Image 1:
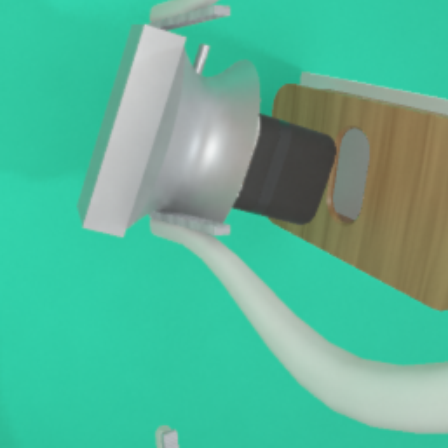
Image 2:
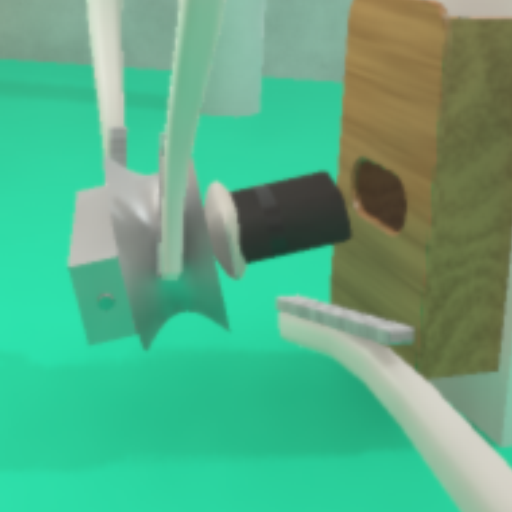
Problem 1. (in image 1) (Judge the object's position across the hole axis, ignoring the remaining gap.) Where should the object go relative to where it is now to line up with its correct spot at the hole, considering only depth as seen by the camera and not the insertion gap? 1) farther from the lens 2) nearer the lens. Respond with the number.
2

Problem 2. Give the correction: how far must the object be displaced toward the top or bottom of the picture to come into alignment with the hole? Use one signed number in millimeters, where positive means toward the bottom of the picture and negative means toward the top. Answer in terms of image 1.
-1.0 mm

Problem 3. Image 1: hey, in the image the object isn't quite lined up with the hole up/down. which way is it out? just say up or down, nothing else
down

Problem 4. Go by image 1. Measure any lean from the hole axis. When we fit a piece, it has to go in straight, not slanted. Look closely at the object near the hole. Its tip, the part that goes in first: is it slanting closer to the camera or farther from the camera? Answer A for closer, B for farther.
A

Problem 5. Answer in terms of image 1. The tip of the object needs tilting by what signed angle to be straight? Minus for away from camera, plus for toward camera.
-10°

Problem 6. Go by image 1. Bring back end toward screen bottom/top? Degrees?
Toward screen bottom, 16°

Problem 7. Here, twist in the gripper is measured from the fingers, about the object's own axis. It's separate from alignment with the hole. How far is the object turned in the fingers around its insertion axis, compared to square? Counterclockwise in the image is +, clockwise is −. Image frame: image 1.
-9°

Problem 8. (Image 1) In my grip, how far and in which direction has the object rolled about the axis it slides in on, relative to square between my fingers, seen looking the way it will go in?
9° clockwise
